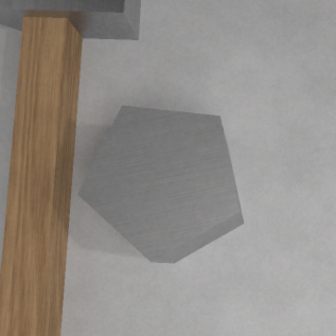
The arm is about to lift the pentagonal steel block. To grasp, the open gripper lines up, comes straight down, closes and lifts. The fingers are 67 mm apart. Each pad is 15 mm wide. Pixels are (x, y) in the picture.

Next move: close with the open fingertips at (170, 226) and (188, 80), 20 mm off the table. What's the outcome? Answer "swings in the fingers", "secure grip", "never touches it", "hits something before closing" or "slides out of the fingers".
hits something before closing
